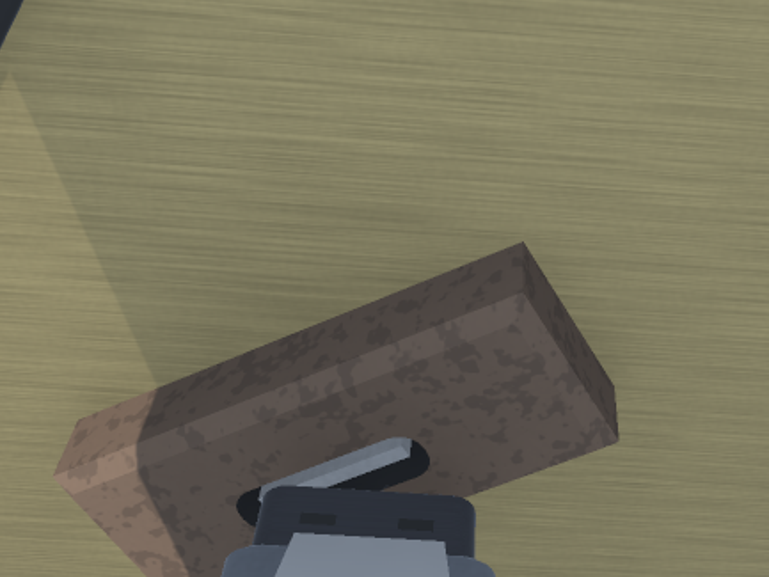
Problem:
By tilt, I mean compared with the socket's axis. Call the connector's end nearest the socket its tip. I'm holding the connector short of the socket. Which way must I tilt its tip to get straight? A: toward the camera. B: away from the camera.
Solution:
A

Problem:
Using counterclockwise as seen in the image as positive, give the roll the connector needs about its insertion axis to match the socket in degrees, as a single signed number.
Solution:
33

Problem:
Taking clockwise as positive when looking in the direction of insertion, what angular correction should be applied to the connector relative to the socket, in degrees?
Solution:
-33°

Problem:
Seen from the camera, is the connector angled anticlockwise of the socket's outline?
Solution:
No

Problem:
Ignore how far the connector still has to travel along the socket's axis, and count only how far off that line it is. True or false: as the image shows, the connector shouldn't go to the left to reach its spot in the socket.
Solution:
False

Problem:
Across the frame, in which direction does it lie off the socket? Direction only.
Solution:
right
